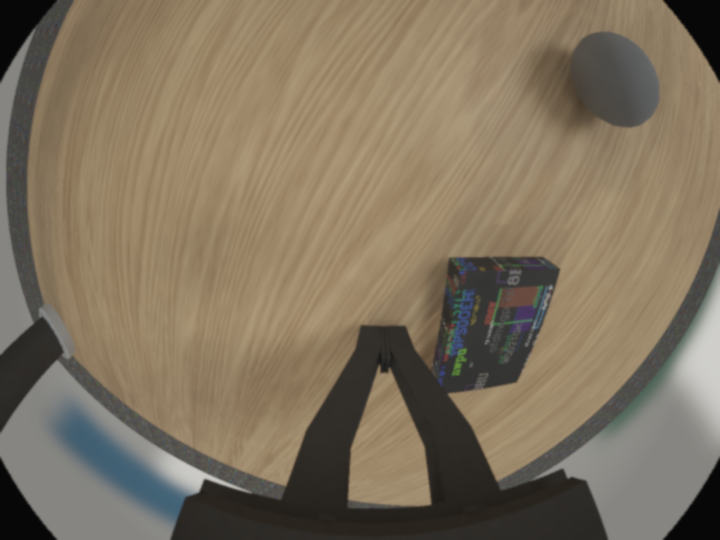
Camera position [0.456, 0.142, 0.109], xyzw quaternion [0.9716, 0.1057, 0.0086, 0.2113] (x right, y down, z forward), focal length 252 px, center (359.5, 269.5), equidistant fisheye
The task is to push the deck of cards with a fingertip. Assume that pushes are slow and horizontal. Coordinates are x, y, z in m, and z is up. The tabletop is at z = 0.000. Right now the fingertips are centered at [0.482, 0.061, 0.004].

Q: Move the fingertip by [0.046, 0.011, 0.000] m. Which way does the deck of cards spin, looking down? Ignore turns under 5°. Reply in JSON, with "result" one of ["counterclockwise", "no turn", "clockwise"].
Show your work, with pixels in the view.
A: The push goes from [382, 333] to [466, 330].
In the view, it goes mostly right.
The center of mass is at [491, 331]. Projected to the push's height, it's at [489, 327].
The push's line passes through the center of mass.
Pushing right, through the center of mass, slides it with almost no turn.
Answer: {"result": "no turn"}

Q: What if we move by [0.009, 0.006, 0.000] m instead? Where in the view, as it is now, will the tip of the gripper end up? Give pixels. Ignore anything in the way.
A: [402, 326]

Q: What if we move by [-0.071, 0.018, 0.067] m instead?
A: [176, 372]

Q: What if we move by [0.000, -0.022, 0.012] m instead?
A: [373, 377]
